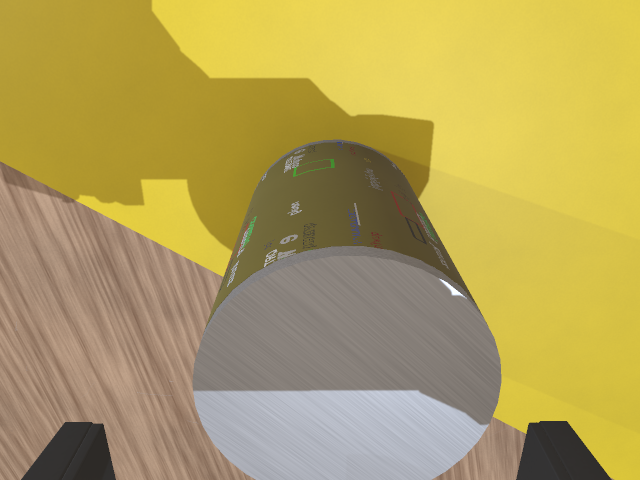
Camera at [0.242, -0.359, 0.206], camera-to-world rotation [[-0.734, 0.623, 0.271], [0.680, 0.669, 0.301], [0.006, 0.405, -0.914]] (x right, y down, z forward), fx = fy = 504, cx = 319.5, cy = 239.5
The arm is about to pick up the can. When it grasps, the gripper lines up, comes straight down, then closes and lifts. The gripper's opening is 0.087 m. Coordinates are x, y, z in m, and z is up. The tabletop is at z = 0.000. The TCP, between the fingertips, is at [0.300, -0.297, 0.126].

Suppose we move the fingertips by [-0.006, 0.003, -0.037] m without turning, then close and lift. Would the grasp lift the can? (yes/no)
yes
